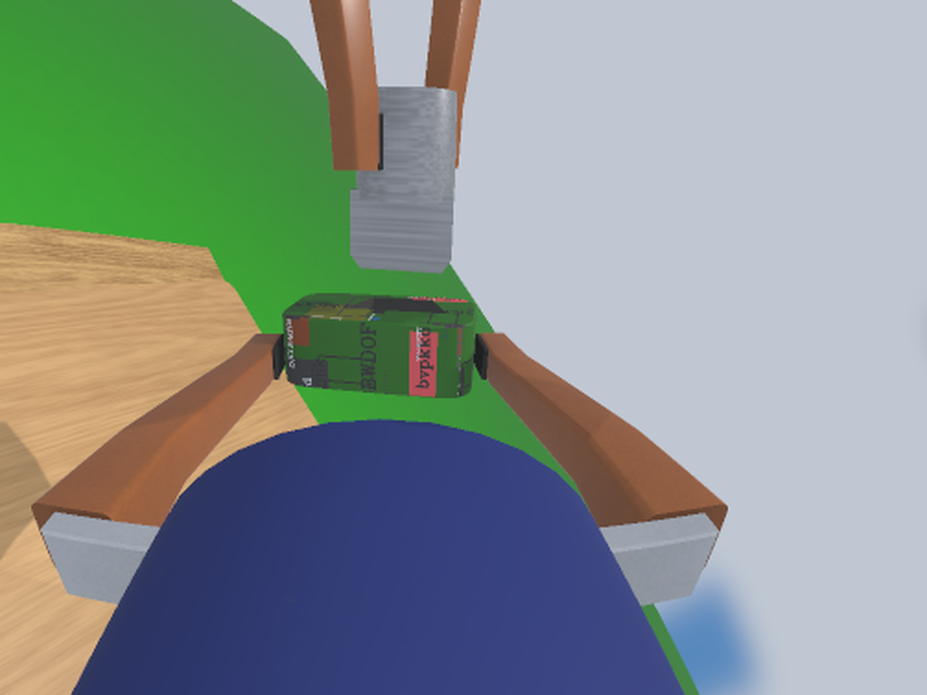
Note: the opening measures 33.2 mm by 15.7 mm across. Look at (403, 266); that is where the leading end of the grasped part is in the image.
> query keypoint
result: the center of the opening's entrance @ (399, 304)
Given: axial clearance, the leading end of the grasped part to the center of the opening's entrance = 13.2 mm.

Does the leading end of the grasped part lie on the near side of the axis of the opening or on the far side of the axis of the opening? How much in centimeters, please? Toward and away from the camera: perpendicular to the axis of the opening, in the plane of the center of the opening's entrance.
Unclear from this view: somewhere between 1.00 cm to the near side and 0.00 cm. A closer look or another angle would help.
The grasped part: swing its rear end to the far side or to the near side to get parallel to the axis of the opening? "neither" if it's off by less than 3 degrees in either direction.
neither
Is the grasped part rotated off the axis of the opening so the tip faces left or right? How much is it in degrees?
1 degree left
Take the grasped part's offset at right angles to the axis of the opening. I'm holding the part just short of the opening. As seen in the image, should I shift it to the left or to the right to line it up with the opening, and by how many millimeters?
To the left, 1.4 mm
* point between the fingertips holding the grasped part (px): (401, 168)
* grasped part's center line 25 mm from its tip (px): (405, 188)
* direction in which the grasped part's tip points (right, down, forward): [-0.01, 0.94, 0.34]
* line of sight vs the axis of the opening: 75 degrees
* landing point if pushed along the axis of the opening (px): (403, 306)
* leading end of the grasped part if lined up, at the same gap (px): (399, 265)
